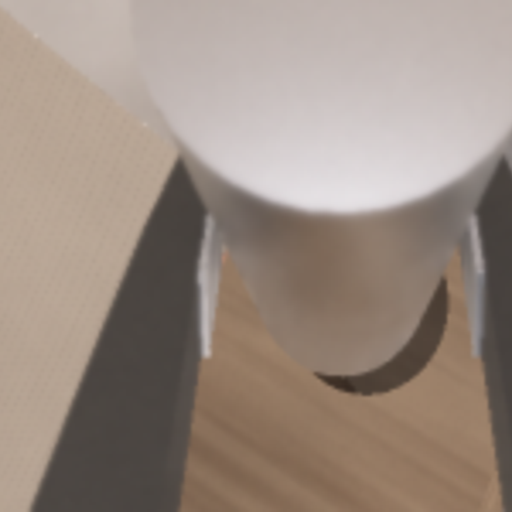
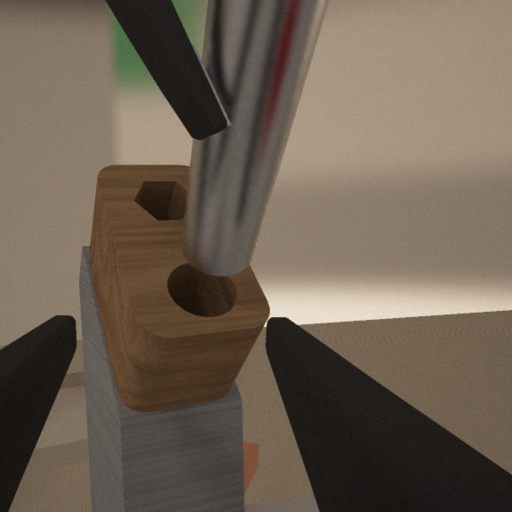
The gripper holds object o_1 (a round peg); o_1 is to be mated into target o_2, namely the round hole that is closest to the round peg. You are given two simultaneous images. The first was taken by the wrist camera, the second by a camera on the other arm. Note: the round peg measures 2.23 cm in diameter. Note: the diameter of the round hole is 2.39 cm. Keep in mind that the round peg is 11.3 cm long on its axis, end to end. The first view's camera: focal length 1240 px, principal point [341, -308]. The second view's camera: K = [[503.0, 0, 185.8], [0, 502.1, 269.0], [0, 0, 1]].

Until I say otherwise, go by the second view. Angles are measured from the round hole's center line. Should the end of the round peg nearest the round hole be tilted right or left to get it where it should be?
left

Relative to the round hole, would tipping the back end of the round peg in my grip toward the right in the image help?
Yes

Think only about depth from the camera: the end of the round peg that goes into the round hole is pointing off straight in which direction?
Away from the camera

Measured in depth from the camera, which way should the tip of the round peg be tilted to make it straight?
Toward the camera
